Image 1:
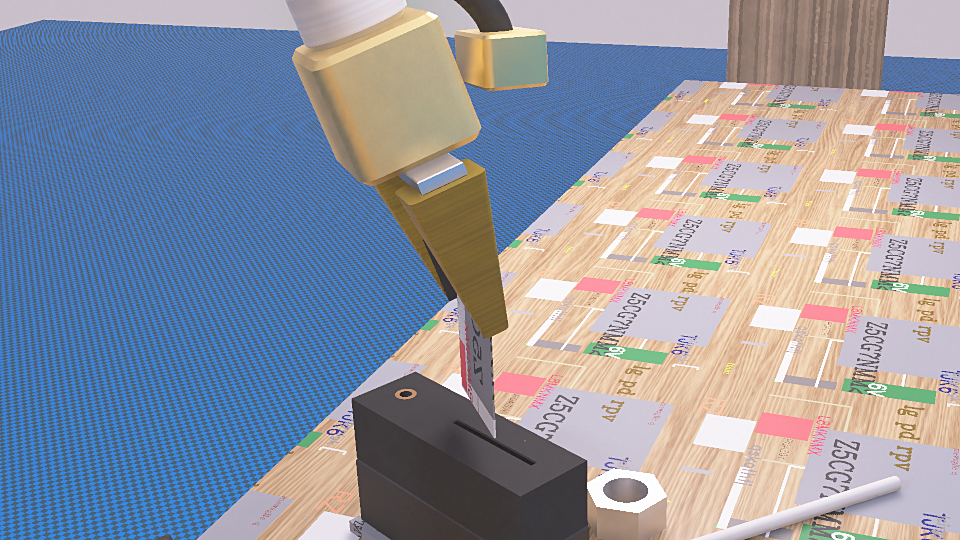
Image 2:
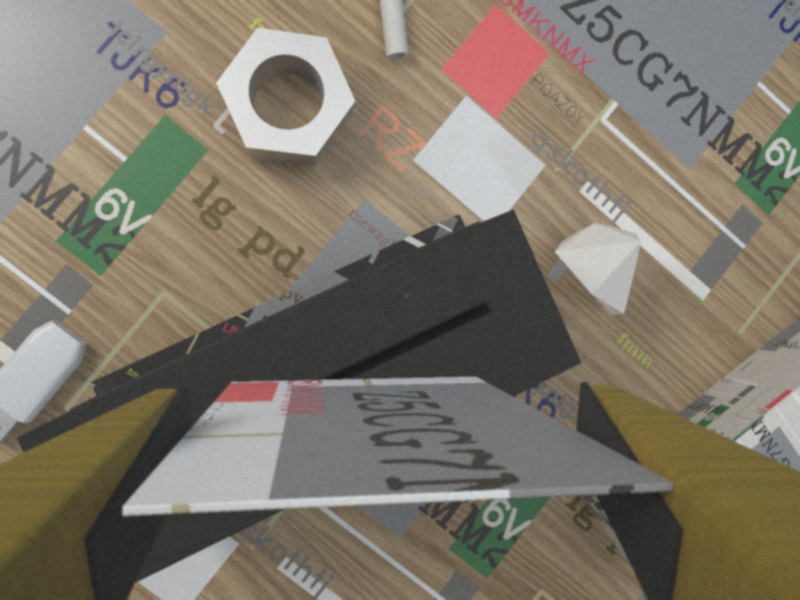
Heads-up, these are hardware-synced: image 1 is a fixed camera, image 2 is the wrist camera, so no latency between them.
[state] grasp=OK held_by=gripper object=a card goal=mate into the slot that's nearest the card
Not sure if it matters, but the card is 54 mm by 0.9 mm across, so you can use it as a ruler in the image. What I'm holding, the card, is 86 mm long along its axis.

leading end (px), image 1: (478, 411)
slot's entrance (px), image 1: (492, 441)
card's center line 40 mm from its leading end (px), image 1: (474, 335)
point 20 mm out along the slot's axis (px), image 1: (491, 404)
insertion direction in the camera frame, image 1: [0.04, 0.92, 0.38]
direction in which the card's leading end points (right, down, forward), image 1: [0.04, 0.92, 0.38]
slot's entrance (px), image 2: (386, 355)
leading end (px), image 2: (356, 381)
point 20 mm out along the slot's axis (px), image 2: (397, 364)
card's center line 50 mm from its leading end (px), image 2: (377, 425)
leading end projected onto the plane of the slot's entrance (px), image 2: (353, 374)
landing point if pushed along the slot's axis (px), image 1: (479, 434)

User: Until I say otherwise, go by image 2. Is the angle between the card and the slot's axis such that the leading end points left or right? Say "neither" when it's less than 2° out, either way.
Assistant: neither

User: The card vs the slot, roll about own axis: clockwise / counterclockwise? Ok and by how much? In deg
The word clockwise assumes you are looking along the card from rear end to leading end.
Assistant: clockwise, 24.4°

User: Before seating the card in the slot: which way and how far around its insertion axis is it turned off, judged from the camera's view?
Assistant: clockwise 24.4°

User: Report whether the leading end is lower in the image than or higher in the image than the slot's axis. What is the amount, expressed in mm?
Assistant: lower, 4 mm
